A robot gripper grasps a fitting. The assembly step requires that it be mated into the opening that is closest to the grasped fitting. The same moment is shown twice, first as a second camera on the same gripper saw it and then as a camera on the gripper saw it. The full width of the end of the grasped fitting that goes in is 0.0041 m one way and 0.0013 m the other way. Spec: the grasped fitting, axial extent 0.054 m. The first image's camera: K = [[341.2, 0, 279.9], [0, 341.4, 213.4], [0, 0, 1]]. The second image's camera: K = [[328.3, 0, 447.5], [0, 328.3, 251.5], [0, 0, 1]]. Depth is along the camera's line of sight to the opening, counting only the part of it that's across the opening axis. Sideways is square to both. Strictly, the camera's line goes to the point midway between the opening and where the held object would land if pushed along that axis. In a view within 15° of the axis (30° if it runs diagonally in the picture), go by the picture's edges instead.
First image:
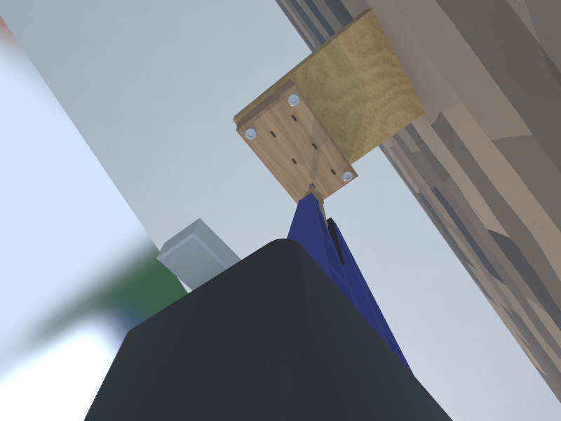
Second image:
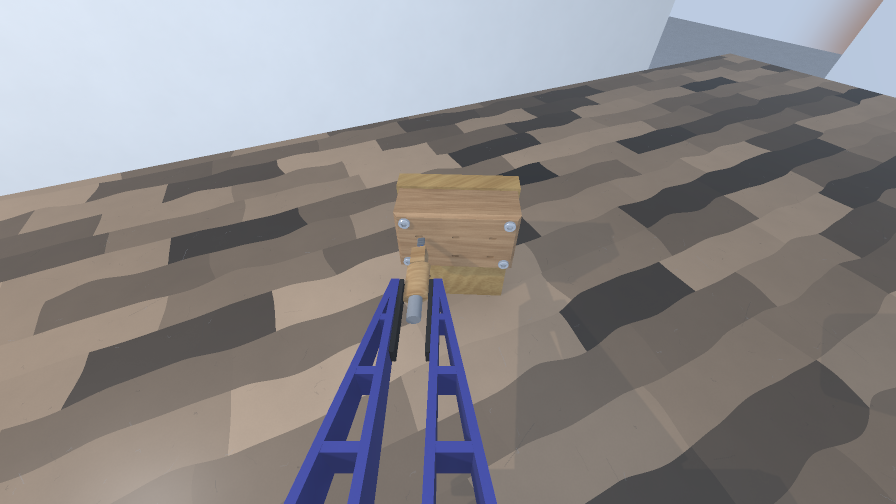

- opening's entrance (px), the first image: [313, 186]
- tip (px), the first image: [311, 186]
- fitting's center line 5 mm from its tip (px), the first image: [312, 190]
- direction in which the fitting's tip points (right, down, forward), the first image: [0.00, -0.49, 0.87]
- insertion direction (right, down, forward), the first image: [-0.09, -0.48, 0.87]
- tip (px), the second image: [421, 238]
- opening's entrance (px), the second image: [419, 236]
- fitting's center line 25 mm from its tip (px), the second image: [418, 271]
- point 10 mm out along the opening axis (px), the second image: [417, 249]
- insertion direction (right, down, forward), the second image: [0.05, -0.71, 0.70]
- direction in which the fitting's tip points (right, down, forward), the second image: [0.00, -0.65, 0.76]
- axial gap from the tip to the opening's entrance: 2.4 mm
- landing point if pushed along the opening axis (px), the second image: [421, 235]
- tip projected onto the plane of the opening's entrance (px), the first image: [311, 184]

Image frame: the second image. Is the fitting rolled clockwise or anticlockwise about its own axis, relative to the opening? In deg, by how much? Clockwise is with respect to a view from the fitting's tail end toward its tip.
Unclear from this view: probably between 7° clockwise and 28° anticlockwise. A closer look or another angle would help.

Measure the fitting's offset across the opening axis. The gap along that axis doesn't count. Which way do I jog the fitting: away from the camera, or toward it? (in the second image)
away

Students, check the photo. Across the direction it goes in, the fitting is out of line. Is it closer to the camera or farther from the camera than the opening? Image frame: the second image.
Closer

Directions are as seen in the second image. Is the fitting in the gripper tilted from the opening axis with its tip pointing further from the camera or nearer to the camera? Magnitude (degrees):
5° further

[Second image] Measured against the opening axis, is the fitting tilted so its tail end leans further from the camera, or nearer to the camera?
nearer

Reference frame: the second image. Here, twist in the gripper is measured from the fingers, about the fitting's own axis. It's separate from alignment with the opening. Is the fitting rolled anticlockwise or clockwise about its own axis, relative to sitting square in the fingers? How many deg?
Can't tell exactly from this view: somewhere between 2° anticlockwise and 37° anticlockwise. A closer look or another angle would help.
